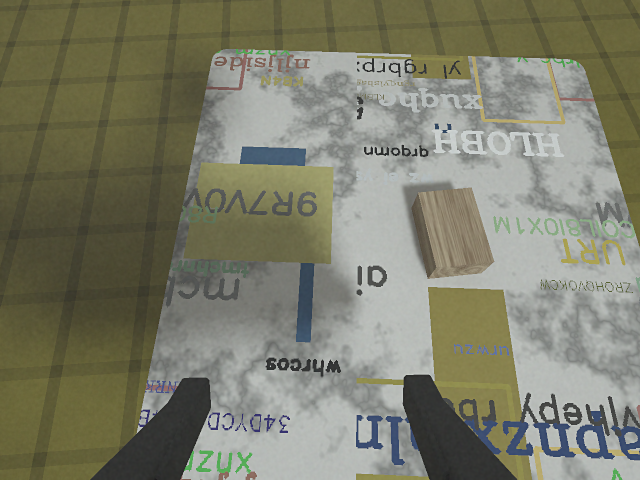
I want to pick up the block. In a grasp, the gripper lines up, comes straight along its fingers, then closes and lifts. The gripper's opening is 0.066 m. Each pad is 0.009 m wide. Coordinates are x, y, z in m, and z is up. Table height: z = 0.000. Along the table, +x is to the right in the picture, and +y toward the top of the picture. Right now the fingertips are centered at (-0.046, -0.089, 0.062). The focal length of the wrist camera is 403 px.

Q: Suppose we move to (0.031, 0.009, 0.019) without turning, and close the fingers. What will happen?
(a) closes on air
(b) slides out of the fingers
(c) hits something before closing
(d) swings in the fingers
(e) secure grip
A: e

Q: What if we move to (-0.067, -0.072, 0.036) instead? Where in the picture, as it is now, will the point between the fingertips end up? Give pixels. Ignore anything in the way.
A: (260, 353)

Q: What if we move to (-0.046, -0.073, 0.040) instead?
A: (308, 353)

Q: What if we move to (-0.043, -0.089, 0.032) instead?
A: (317, 396)

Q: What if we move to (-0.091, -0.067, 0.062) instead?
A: (186, 326)

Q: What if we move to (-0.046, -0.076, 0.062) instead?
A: (307, 353)

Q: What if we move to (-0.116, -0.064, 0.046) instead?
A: (137, 328)

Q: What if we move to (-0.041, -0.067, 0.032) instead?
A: (321, 342)

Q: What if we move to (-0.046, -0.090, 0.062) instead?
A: (306, 393)
